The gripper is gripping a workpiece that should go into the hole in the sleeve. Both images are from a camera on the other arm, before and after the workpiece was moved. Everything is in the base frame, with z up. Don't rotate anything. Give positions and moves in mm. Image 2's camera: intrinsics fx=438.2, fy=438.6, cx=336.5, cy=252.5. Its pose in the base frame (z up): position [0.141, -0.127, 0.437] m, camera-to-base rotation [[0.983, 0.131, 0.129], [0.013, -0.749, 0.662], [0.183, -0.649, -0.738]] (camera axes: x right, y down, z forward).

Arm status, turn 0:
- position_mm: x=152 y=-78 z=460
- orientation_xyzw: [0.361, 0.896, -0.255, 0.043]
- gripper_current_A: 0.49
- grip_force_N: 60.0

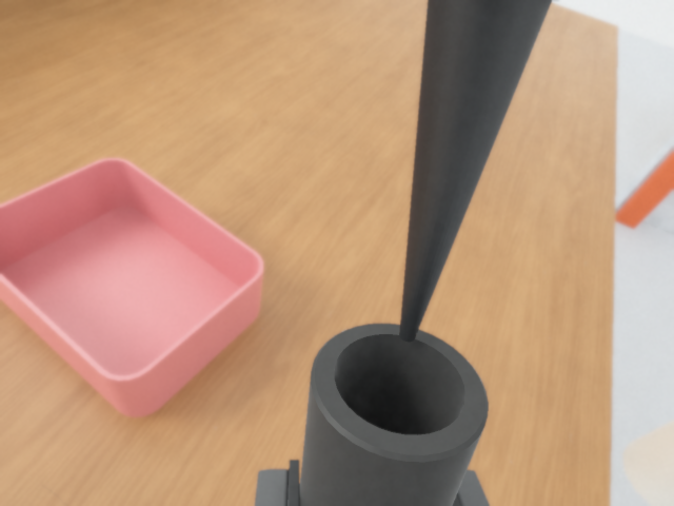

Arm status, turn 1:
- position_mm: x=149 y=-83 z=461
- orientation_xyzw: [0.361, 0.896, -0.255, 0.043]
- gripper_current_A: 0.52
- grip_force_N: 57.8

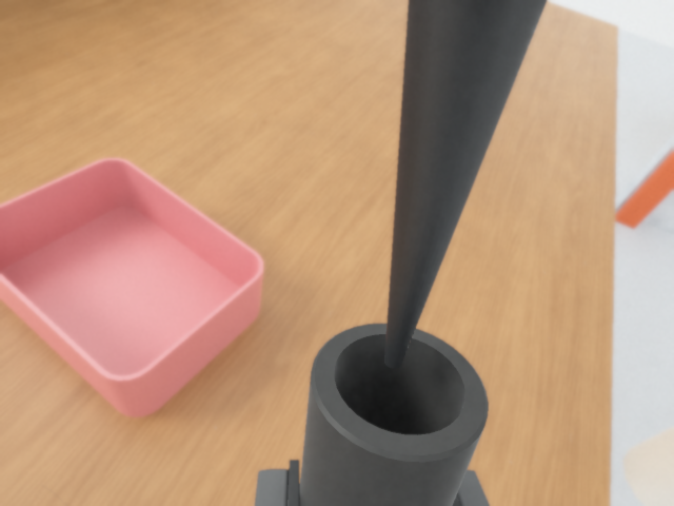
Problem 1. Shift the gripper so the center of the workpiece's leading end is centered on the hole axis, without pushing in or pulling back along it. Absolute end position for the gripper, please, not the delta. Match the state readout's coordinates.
x=149 y=-85 z=462
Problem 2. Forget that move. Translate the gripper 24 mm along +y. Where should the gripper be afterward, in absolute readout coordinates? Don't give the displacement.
x=149 y=-59 z=461
